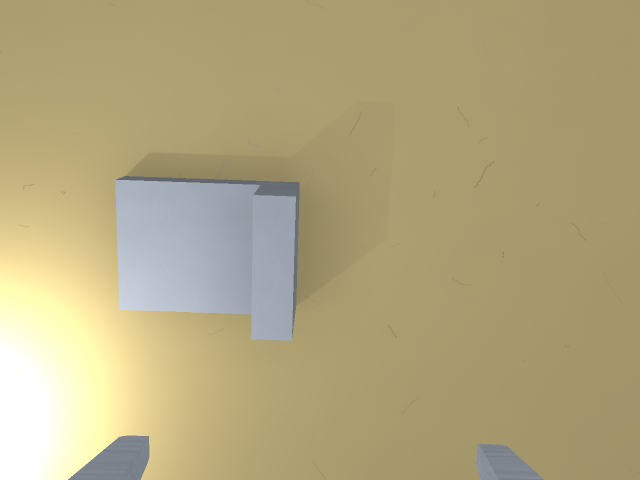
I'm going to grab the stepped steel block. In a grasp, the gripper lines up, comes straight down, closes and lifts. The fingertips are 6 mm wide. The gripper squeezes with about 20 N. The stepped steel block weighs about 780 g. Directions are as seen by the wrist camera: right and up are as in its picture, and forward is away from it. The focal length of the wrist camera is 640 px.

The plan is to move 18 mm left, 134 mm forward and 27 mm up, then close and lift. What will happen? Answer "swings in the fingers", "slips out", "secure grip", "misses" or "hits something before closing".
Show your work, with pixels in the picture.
Open fingertips: (188, 287) and (361, 291)
Their height above the table: 23 mm
Way in: clear.
The fingers overlap it by 22 mm from their tips.
Width at the pads: 16 mm
Once gripped, the pads press on it head-on.
Weight: about 780 g
Center of mass: (229, 250), 27 mm horizontally from the middle of where it's gripped
The pads can hold that.
Answer: secure grip
